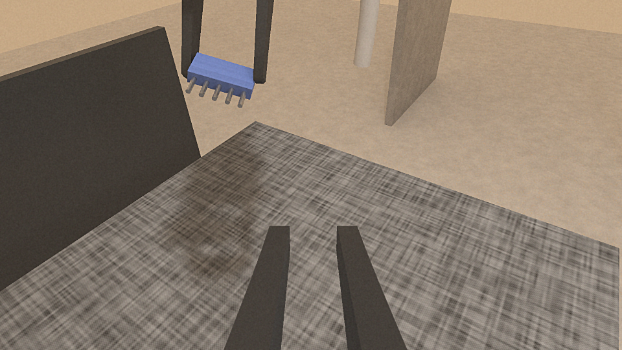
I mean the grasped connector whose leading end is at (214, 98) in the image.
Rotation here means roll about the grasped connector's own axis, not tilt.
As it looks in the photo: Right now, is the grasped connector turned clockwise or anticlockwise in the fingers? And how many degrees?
16° clockwise
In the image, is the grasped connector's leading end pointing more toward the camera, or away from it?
toward
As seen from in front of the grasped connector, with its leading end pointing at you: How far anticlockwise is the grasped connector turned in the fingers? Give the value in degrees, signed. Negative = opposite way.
-16
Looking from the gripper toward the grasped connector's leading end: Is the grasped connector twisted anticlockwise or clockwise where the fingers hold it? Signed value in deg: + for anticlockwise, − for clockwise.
16
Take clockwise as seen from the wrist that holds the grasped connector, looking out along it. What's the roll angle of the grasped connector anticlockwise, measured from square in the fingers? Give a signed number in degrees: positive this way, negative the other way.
16
